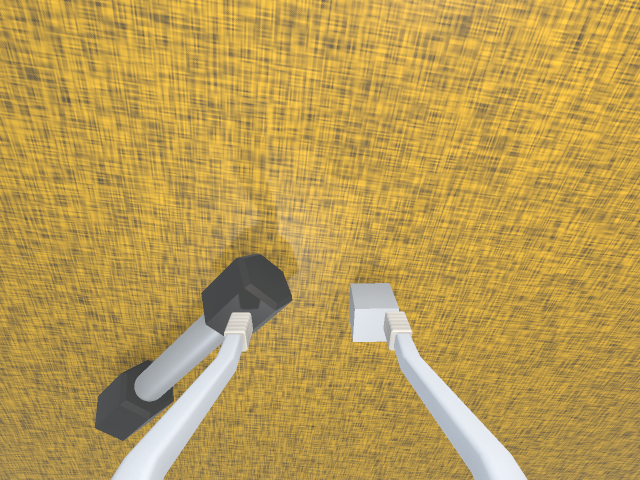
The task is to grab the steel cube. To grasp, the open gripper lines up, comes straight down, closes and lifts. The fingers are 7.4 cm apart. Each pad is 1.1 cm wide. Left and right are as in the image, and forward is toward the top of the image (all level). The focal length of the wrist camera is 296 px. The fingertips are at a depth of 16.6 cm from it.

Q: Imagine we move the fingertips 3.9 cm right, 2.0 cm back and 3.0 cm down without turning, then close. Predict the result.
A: It's held firmly, and lifts cleanly.
